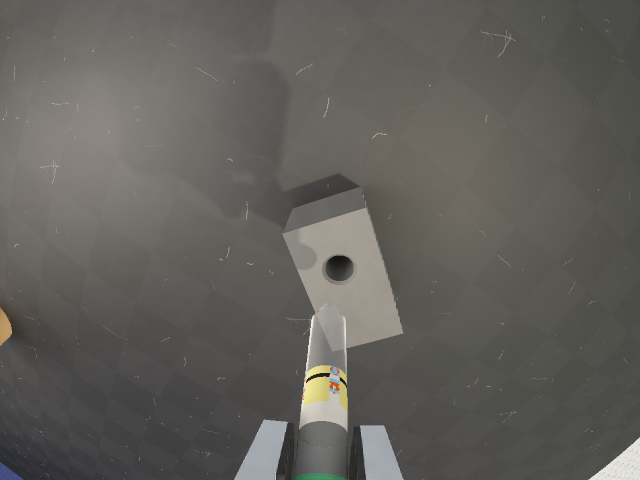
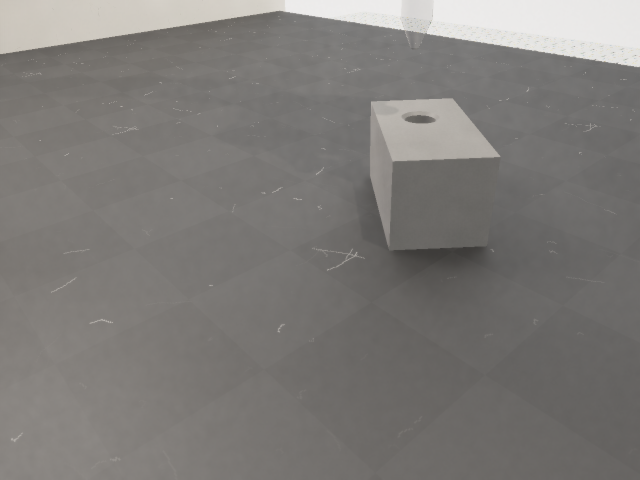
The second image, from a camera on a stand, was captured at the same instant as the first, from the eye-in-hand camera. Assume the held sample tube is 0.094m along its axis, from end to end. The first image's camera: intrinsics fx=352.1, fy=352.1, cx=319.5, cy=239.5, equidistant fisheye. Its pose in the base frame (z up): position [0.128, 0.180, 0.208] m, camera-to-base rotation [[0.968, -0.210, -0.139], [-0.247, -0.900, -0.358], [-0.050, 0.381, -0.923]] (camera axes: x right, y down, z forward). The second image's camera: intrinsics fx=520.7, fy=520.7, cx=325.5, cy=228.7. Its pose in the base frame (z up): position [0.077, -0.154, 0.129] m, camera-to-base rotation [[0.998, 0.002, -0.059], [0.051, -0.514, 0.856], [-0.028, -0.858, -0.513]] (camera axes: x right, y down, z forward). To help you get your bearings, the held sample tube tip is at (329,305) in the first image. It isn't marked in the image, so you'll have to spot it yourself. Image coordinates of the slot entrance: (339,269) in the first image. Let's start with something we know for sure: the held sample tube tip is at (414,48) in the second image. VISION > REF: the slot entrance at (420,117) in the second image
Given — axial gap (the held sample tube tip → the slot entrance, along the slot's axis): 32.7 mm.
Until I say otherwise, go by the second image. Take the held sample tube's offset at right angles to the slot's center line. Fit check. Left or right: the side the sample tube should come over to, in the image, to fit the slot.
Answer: Right
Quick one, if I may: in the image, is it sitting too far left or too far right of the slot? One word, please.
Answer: left
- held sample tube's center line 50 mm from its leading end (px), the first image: (325,387)
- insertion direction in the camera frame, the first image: [0.05, -0.38, 0.92]
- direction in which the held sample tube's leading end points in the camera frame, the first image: [0.05, -0.39, 0.92]
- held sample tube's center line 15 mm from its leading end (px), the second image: (416,14)
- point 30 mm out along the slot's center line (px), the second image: (424,54)
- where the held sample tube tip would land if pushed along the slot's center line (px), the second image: (410,117)
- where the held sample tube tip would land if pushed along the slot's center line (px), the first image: (330,271)
